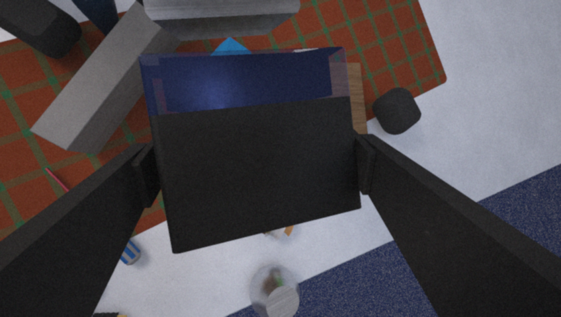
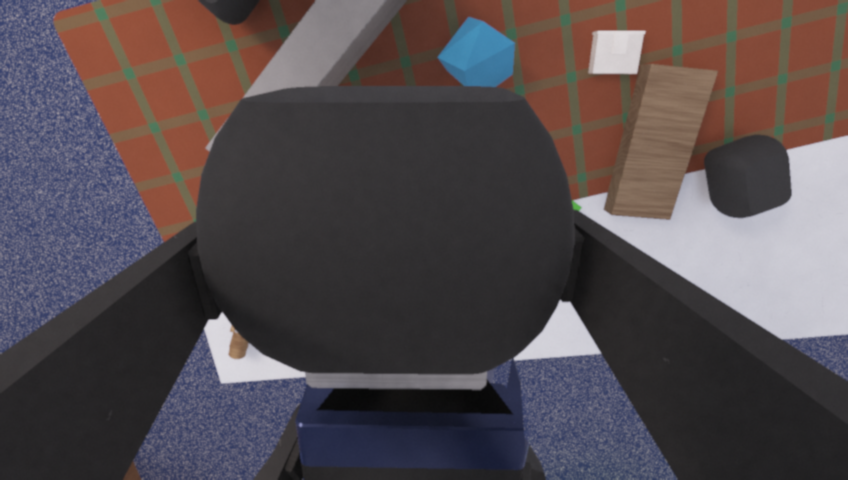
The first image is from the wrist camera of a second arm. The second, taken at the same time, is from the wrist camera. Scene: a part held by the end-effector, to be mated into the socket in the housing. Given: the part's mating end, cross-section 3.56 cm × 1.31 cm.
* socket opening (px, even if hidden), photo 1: x=244, y=63
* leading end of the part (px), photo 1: x=227, y=27
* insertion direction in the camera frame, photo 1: [0.13, 0.99, 0.10]
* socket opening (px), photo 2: x=415, y=381
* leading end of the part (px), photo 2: x=398, y=366
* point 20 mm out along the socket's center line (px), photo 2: x=418, y=310
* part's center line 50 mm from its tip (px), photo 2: x=390, y=128
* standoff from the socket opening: 8.0 mm
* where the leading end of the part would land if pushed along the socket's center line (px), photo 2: x=398, y=394
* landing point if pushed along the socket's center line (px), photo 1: x=232, y=60

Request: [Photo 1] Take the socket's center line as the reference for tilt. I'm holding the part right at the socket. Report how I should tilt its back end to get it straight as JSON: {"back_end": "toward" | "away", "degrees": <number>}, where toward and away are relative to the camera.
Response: {"back_end": "toward", "degrees": 2}

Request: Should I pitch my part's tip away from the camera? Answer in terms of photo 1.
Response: Yes.

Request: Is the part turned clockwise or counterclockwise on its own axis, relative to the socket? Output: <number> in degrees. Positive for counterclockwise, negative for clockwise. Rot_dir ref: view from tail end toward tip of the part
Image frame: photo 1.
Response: -1

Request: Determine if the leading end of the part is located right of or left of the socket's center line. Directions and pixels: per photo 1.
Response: left

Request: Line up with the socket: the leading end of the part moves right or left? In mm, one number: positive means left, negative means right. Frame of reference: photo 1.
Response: -3.0

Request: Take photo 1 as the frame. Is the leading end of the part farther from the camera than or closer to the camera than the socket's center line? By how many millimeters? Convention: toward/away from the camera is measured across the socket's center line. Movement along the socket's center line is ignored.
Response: closer, 4.6 mm

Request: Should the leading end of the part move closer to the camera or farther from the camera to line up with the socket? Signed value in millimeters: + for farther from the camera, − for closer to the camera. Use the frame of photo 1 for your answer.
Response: 4.6

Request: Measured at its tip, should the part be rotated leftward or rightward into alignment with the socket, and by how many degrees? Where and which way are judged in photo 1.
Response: Leftward, 3°

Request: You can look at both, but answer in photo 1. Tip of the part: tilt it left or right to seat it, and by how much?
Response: Left by 3°
